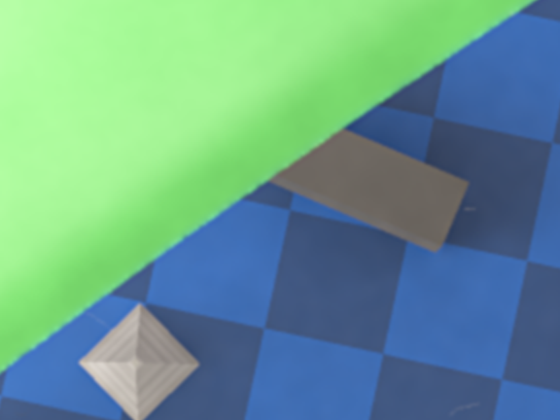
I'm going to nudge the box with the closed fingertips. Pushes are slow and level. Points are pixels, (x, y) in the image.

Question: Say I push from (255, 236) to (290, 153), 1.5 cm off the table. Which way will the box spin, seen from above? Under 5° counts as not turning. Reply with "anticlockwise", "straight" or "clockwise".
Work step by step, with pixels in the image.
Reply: In the image, it goes mostly up.
The center of mass is at (363, 180).
The push's line passes left of the center of mass.
Pushing up, left of the center of mass, turns it clockwise.
Answer: clockwise
